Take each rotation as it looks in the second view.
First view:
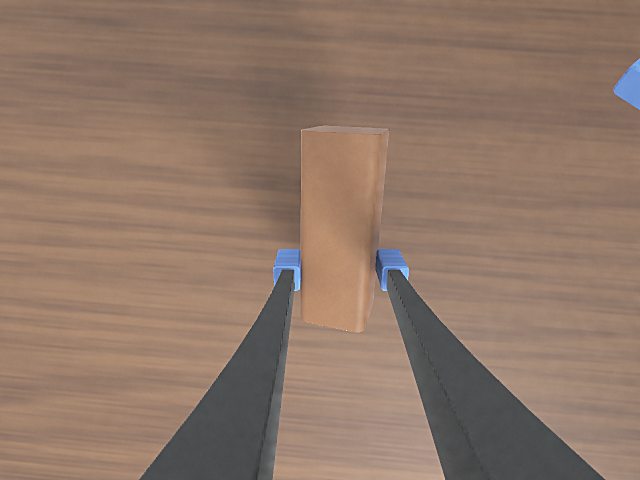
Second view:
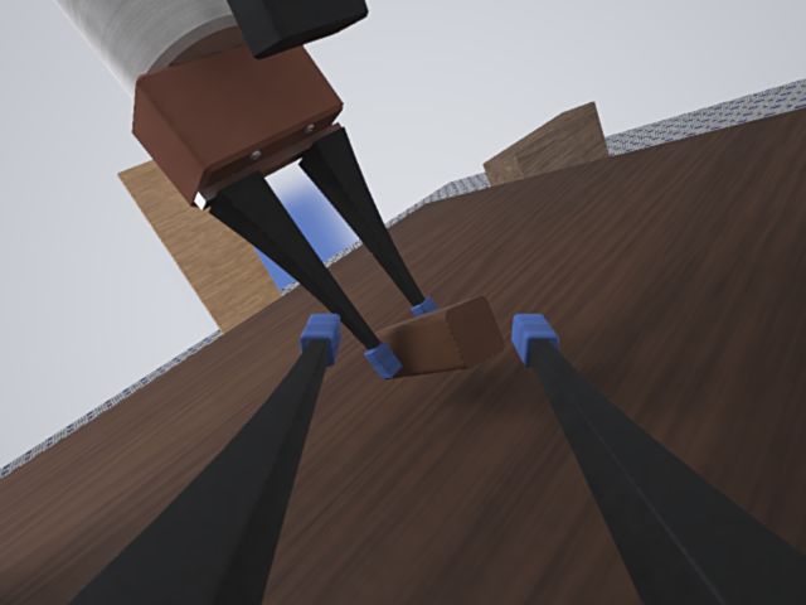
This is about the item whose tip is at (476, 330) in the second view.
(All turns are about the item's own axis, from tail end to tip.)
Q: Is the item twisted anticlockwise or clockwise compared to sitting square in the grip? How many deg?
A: Clockwise, 18°

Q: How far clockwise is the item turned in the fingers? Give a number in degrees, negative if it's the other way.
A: 18
